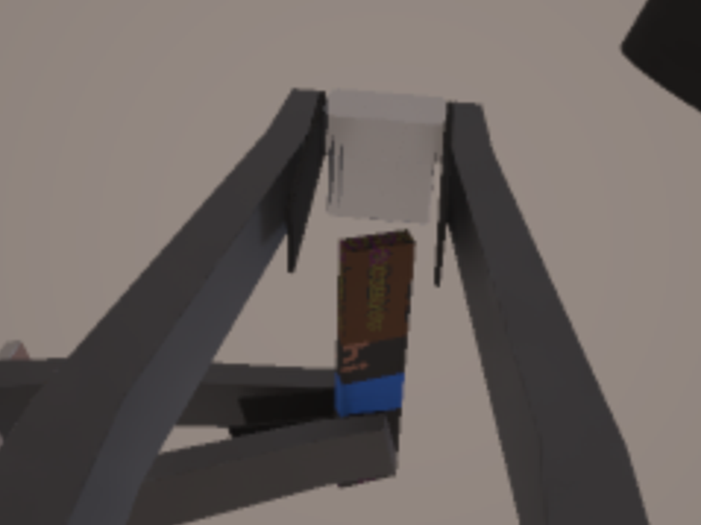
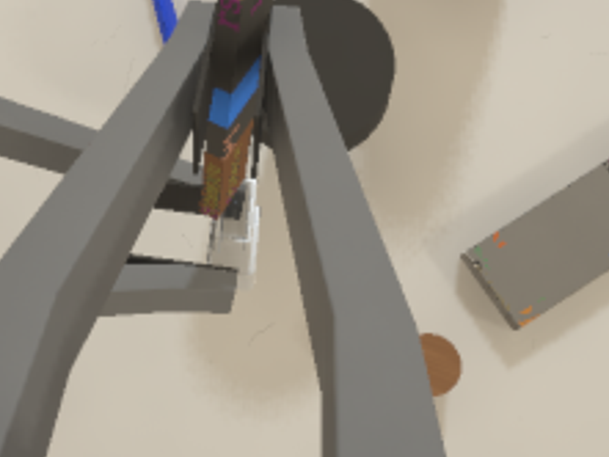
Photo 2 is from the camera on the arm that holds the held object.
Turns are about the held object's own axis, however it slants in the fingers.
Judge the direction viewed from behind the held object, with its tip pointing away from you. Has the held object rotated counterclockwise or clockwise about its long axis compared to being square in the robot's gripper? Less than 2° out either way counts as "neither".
Clockwise

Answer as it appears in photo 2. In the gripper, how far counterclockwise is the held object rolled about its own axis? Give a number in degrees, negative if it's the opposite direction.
-23.1

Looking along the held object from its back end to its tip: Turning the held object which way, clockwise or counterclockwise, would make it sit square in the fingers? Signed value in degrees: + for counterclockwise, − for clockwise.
23.1
